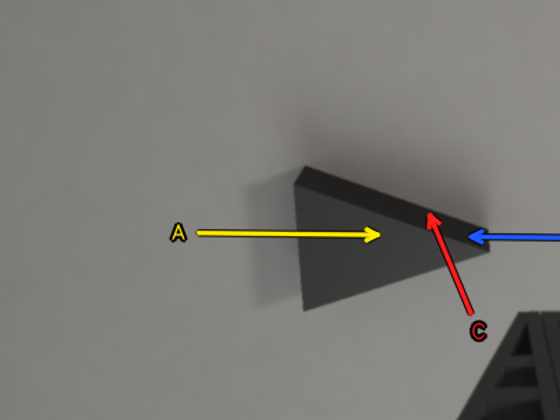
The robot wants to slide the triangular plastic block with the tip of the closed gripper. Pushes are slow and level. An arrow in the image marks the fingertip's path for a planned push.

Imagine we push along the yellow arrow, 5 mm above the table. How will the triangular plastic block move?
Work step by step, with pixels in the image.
The push goes from (198, 233) to (377, 234).
In the image, it goes mostly right.
The center of mass is at (365, 239). Projected to the push's height, it's at (367, 234).
The push's line passes through the center of mass.
Pushing right, through the center of mass, slides it with almost no turn.
Answer: It slides along with almost no turn.
